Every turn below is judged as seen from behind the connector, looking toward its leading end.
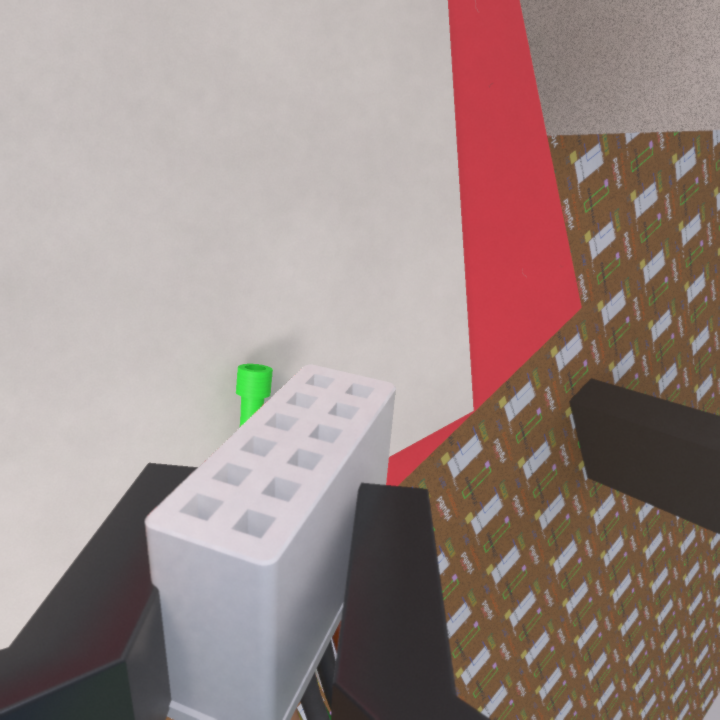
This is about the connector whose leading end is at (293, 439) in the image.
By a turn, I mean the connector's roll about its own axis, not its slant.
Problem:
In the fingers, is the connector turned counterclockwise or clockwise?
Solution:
Counterclockwise
